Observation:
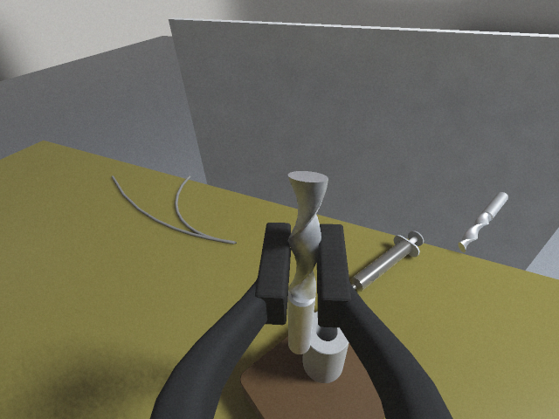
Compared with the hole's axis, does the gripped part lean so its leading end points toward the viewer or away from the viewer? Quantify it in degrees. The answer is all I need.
Away, 2.0°

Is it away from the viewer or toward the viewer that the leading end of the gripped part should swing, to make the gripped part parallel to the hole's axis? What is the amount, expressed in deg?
Toward, 2.0°

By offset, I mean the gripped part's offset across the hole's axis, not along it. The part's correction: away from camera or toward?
Away from the camera.

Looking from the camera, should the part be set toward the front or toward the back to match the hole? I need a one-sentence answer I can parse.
It should be set toward the back.

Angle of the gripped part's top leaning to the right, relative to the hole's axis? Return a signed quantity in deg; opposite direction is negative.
1.3

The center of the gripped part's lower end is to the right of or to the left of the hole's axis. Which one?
Left

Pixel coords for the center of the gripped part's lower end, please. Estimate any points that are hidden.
(299,344)

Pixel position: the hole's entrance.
(326,330)

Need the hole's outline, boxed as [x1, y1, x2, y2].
[315, 320, 337, 341]

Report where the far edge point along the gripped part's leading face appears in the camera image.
(300,335)

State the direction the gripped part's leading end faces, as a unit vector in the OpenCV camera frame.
[0.01, 0.74, 0.67]

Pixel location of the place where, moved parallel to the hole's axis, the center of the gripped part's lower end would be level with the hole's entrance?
(299,345)

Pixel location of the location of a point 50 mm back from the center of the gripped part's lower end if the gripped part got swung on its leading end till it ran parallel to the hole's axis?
(299,286)
